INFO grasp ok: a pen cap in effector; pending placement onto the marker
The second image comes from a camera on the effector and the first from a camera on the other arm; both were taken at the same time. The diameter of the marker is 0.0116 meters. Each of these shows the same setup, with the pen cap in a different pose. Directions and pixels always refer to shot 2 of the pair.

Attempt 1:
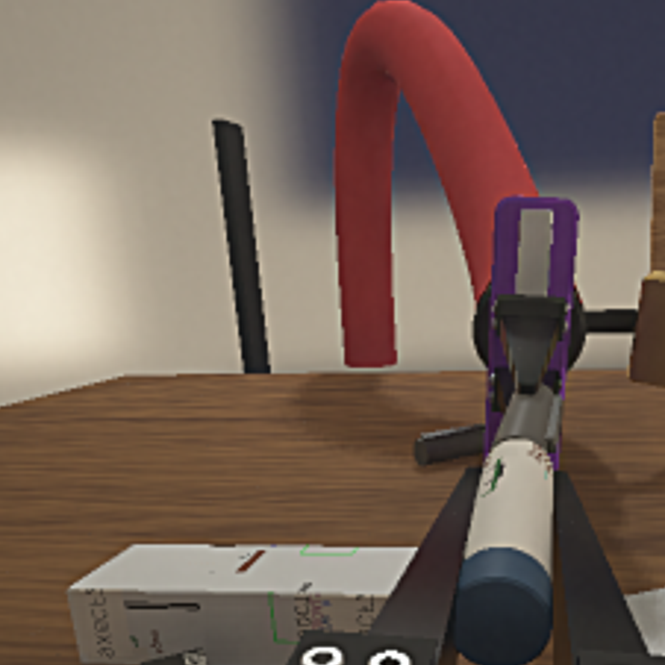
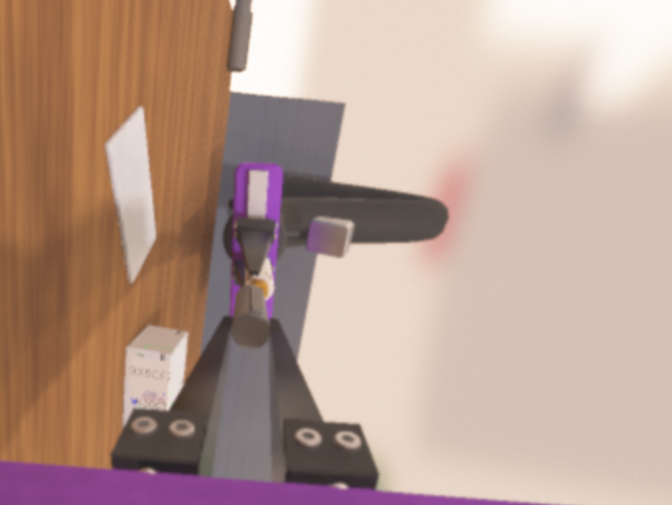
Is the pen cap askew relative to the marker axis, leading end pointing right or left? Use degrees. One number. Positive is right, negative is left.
-1
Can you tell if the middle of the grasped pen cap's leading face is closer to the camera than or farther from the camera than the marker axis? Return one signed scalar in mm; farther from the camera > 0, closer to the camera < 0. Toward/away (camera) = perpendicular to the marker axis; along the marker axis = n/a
1
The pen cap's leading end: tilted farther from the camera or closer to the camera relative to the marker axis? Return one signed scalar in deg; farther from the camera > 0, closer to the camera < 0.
3
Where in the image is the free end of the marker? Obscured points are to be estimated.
(259, 295)
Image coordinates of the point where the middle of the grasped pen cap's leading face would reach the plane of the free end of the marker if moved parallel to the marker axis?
(249, 297)

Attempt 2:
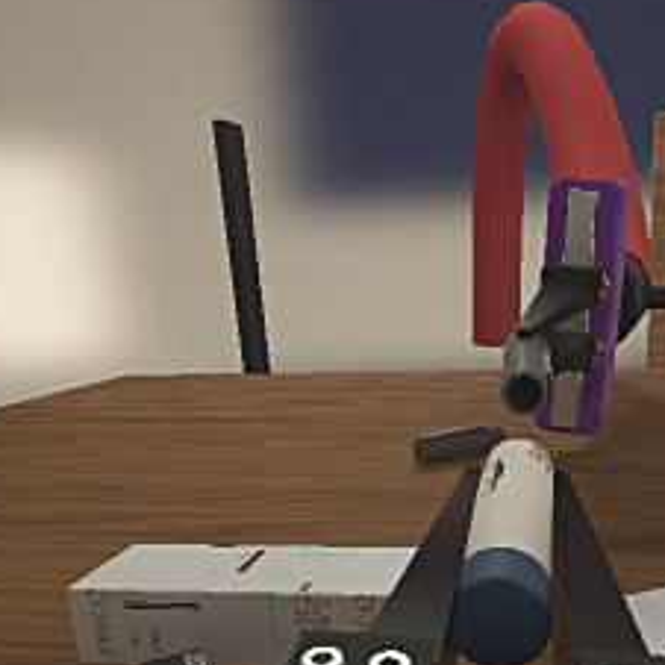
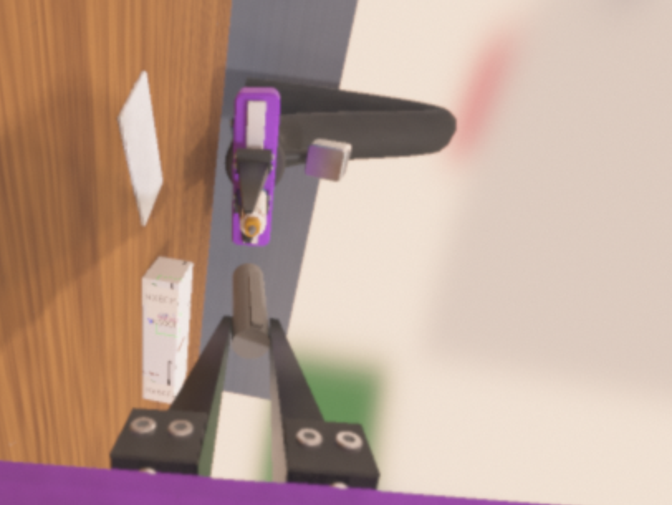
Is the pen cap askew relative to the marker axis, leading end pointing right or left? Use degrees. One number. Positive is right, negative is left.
-4
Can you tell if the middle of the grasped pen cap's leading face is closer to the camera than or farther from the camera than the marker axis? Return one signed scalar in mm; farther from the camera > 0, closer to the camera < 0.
2
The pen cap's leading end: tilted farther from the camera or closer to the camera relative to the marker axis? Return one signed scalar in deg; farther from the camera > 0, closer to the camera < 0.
-3
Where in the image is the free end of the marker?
(251, 232)
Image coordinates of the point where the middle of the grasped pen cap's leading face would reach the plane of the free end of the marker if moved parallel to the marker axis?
(251, 235)

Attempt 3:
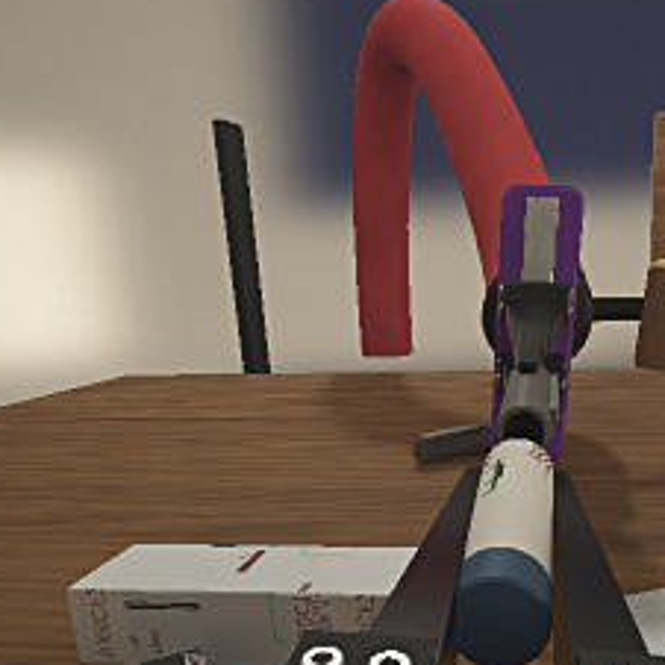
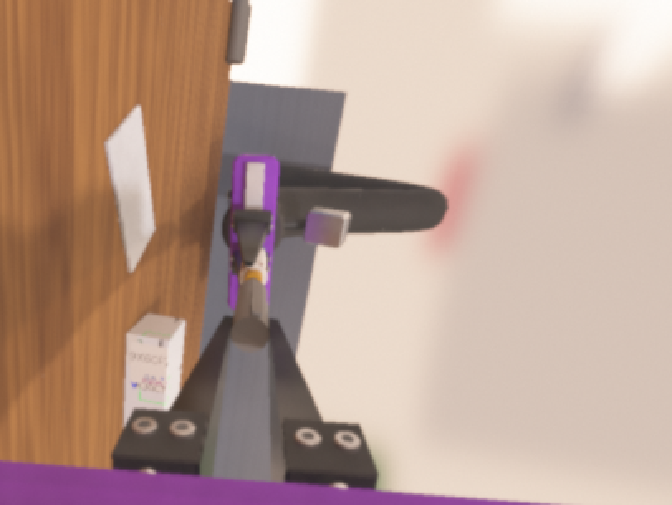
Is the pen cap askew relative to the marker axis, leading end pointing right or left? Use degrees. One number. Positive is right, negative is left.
0
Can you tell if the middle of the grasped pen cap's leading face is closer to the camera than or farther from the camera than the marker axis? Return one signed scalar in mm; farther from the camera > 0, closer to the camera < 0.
0
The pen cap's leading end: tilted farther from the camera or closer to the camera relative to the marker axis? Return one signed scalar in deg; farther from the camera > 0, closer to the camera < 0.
0
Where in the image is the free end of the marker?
(252, 285)
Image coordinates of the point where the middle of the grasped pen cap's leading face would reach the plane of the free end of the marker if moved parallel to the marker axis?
(252, 285)

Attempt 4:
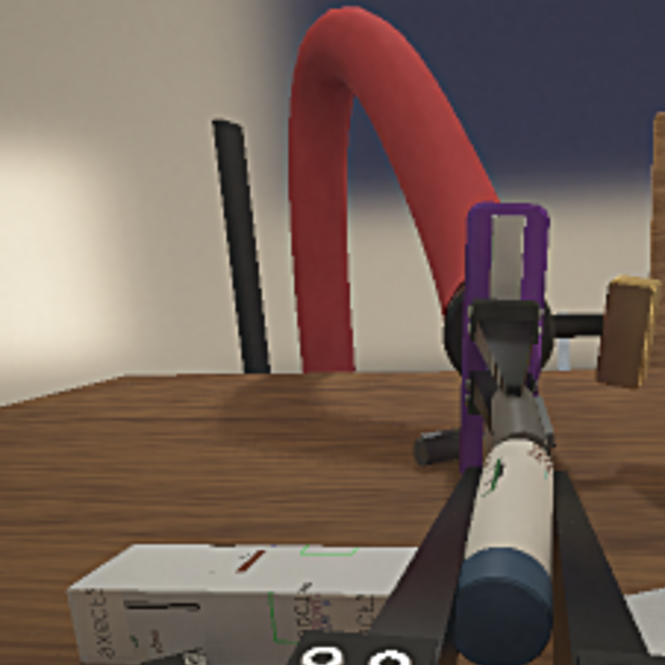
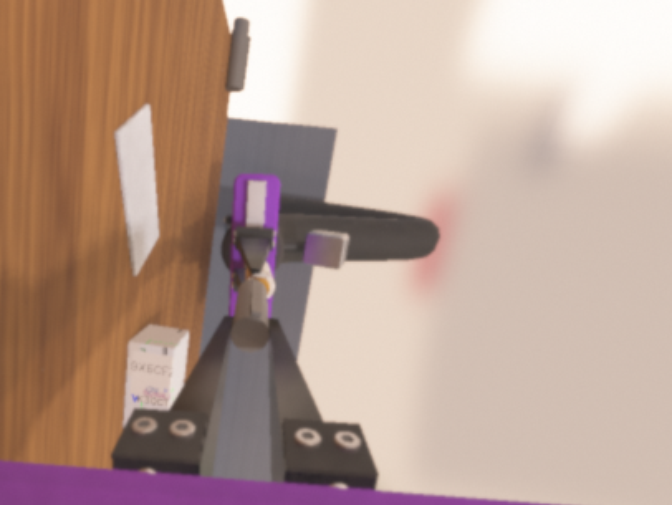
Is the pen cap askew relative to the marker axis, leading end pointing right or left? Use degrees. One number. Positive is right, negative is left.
1
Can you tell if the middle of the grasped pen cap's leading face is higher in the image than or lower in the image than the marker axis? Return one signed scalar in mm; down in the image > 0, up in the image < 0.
-1
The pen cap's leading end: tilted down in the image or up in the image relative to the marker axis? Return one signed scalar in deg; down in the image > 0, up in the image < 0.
-5
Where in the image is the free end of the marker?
(260, 292)
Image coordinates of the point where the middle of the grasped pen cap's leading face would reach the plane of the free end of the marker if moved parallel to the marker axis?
(252, 290)

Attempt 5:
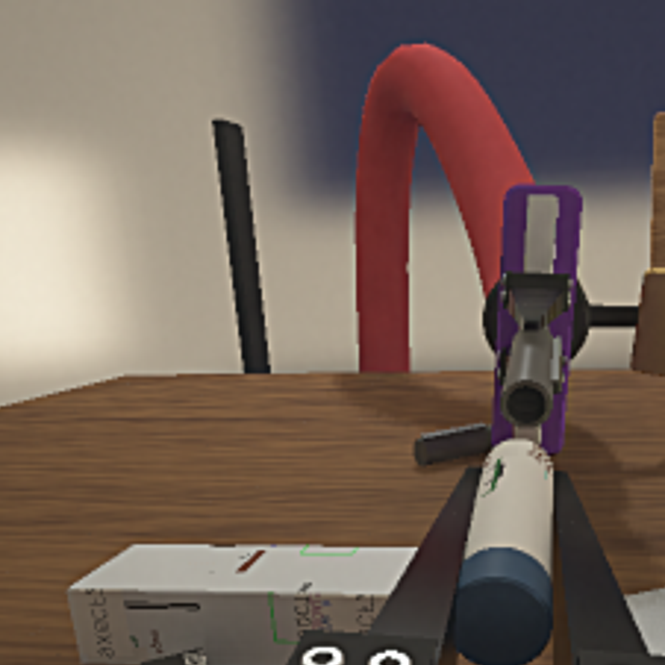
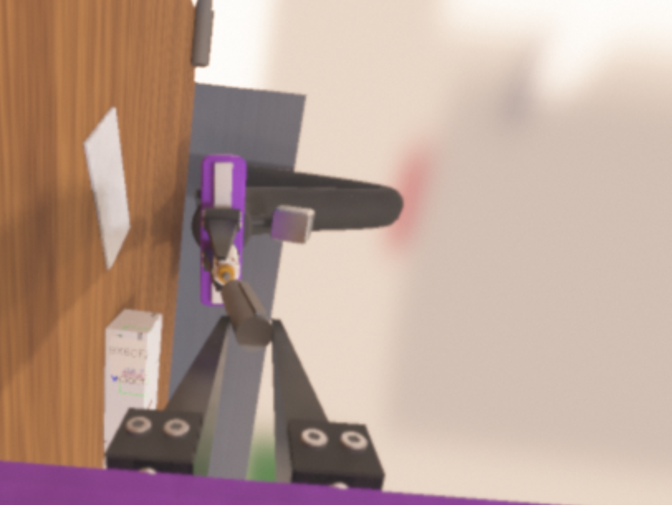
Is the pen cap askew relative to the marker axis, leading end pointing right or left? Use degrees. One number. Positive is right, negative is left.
-7
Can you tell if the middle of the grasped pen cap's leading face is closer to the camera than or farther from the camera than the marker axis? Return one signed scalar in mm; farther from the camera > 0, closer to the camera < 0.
0
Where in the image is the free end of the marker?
(226, 278)
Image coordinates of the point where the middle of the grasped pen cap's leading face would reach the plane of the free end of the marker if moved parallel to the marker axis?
(233, 278)

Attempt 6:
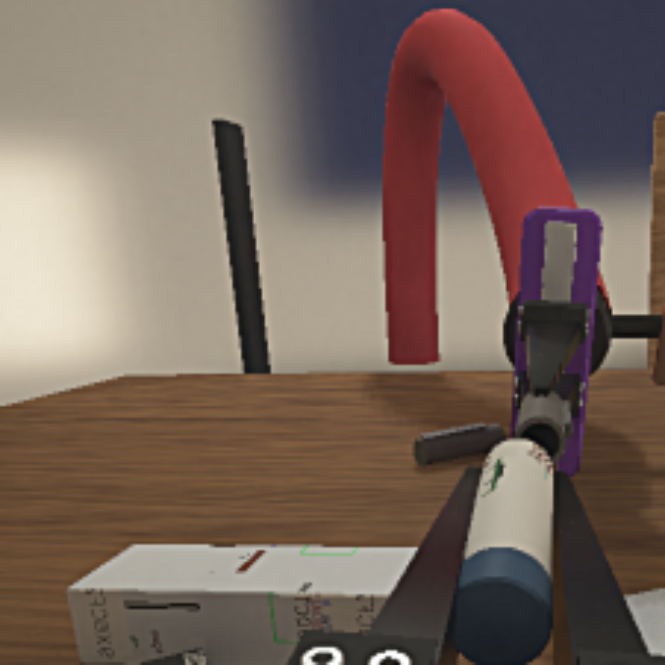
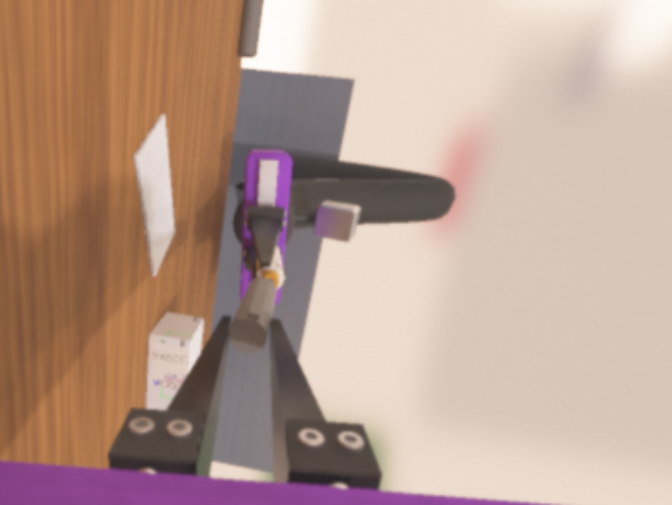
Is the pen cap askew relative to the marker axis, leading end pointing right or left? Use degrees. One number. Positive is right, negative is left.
6
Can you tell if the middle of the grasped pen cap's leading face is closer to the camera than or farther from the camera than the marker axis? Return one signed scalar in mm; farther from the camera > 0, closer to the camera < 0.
-5
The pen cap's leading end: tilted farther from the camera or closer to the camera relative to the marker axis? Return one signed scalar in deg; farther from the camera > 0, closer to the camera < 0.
1
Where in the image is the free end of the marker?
(270, 286)
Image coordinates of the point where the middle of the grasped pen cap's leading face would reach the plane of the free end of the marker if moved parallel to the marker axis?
(261, 277)
